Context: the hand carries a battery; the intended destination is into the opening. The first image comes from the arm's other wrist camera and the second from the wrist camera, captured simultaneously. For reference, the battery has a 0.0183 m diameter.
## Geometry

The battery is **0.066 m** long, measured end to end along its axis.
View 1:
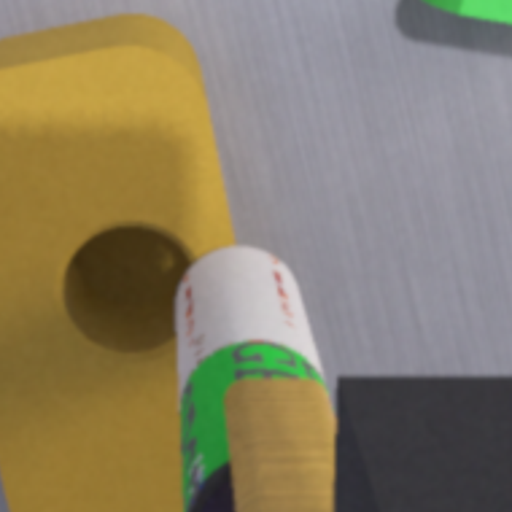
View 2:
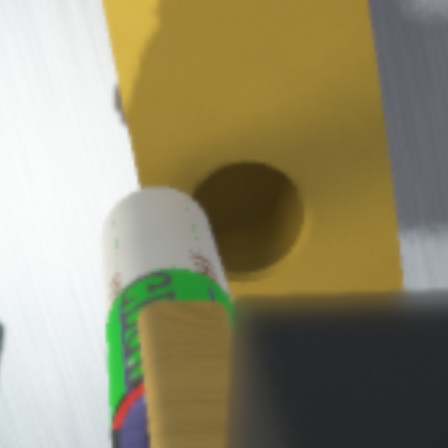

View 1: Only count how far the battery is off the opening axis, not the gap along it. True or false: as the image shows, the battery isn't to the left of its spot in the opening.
True
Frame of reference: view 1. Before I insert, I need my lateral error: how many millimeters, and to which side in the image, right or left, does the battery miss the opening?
16.2 mm, right
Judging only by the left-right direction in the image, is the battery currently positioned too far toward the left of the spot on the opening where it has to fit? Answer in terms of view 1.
No
